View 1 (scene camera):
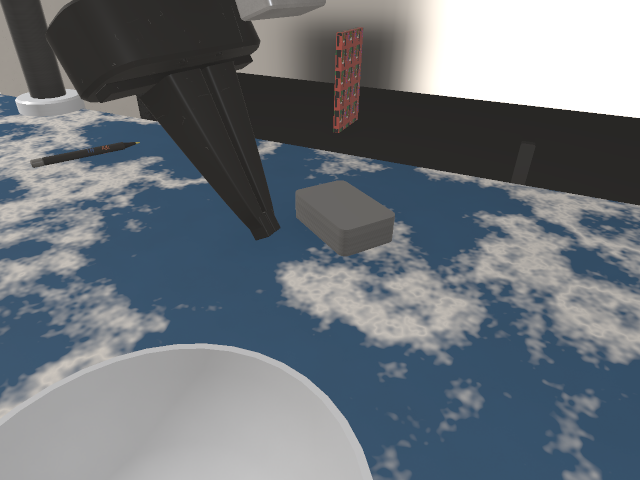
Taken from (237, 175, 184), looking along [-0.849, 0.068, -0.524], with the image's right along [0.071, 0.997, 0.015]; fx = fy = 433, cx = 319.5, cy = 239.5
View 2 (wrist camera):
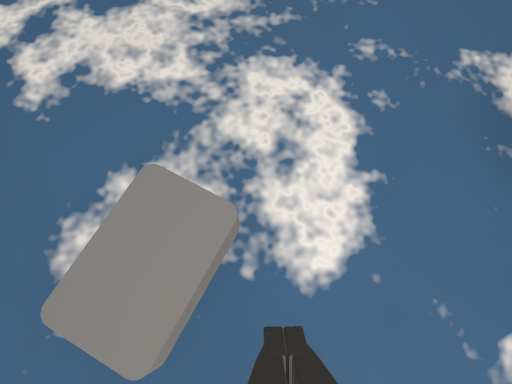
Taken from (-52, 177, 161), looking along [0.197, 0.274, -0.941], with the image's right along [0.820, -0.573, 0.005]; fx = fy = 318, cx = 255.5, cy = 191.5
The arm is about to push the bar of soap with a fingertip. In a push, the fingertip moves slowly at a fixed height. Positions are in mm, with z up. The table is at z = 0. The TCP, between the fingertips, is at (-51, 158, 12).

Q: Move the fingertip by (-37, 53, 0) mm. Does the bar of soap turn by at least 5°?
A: Yes.
